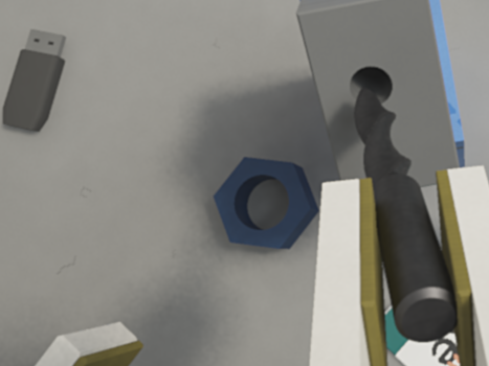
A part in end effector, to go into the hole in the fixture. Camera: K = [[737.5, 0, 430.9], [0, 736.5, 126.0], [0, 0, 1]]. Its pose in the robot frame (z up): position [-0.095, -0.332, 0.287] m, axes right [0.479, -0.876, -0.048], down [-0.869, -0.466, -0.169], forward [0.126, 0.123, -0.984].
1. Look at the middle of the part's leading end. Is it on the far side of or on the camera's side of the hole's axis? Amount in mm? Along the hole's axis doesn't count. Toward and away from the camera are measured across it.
1.4 mm to the far side
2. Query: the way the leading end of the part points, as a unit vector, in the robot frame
[0.38, 0.45, -0.81]
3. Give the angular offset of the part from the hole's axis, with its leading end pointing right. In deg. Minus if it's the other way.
-6
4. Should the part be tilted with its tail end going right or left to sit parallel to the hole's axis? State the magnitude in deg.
6 degrees left
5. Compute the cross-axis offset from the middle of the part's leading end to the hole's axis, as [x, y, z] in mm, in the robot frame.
[0.9, 0.6, 0.8]
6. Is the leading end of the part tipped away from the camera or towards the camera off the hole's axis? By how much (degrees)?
1 degree away
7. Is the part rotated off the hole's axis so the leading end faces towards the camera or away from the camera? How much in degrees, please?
1 degree away
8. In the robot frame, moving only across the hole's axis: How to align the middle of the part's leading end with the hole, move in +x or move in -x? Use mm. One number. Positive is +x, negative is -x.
0.9
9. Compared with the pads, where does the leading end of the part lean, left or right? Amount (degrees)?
5 degrees left
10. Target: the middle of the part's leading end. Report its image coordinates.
[371, 104]
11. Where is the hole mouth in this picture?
[371, 86]
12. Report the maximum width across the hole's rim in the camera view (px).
43
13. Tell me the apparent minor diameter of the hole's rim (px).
40
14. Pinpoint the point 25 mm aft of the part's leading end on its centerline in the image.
[384, 153]
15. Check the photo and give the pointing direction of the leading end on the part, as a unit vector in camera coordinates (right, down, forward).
[-0.17, -0.40, 0.90]
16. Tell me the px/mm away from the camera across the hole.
4.1
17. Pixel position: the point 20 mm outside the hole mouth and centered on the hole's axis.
[369, 122]
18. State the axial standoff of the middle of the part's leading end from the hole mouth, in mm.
7.5
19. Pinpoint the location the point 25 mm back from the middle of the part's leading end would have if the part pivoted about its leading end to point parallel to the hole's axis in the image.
[370, 155]
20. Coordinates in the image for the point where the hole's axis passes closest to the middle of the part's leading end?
[370, 98]
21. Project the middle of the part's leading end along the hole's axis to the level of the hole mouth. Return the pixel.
[372, 91]
